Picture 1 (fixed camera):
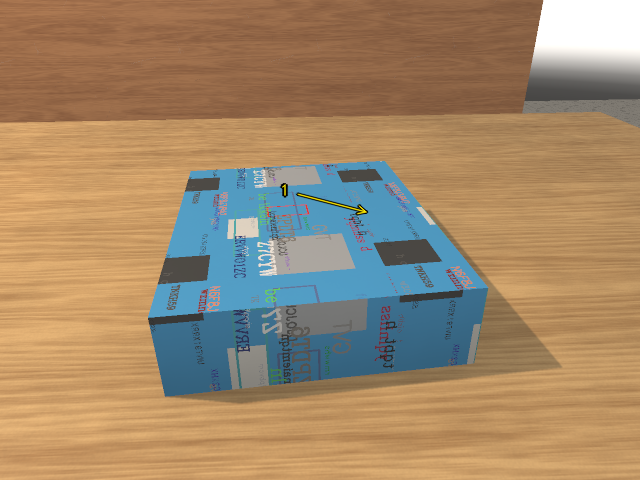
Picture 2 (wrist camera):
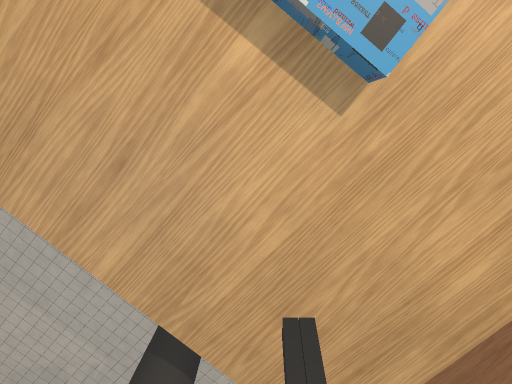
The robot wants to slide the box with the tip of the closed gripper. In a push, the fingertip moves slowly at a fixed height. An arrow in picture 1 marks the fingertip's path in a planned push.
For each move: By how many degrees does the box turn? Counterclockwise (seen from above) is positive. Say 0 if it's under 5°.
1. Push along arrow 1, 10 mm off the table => -18
